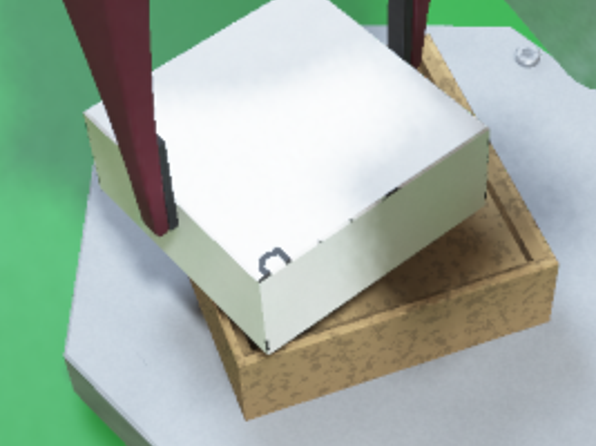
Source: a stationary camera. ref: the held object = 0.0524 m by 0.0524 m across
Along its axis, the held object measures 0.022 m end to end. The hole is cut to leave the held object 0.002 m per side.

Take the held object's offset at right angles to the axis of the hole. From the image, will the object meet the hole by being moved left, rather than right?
No

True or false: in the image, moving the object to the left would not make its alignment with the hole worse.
False

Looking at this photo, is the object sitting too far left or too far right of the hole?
It's sitting too far left.

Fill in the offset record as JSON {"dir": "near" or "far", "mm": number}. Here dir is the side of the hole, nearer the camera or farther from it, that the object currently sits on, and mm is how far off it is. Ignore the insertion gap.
{"dir": "near", "mm": 4.6}

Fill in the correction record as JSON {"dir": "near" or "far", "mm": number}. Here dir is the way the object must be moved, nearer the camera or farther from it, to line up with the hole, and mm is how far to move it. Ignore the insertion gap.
{"dir": "far", "mm": 4.6}

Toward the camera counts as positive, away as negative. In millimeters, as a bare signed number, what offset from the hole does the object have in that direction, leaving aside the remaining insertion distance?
4.6

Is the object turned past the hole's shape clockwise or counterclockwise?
counterclockwise

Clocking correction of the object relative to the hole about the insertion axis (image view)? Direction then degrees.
CW 19.3 deg

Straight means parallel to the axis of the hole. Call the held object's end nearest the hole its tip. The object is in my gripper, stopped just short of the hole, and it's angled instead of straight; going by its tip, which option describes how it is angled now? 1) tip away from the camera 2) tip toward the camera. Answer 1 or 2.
2

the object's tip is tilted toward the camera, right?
yes
